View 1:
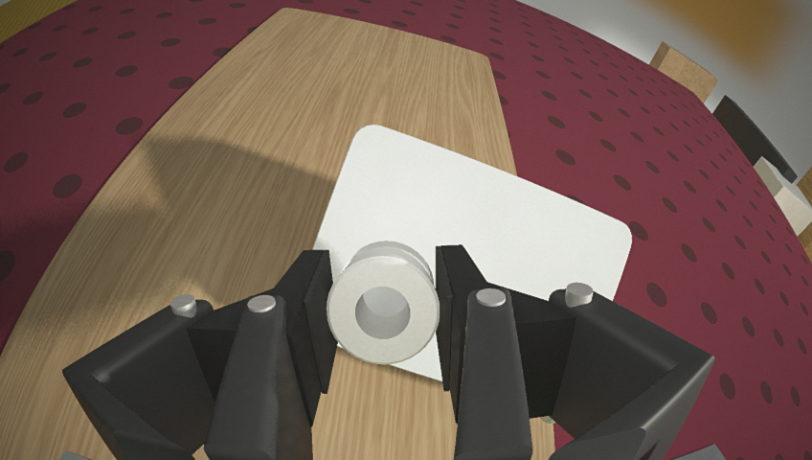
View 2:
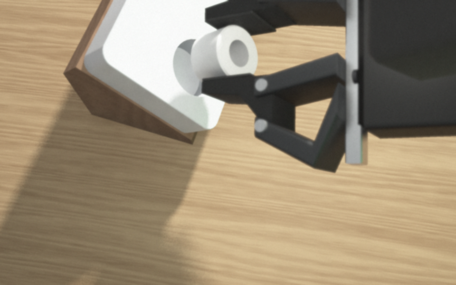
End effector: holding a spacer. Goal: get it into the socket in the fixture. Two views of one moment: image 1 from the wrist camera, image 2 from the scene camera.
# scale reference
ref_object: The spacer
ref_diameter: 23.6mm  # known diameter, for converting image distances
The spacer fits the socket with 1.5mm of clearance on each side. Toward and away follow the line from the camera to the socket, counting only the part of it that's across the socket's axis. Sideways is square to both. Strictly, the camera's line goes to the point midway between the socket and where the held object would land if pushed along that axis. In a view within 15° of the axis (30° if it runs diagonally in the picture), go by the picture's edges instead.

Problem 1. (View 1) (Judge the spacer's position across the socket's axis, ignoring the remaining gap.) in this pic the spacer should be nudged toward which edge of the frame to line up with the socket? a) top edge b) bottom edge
b

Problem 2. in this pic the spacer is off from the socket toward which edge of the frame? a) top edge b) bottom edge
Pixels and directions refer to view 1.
a

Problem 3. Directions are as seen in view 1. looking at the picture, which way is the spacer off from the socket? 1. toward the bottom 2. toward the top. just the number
2

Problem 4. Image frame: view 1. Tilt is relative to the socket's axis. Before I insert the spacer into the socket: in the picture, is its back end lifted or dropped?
Dropped

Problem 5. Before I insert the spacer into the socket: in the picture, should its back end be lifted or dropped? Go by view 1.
Lifted
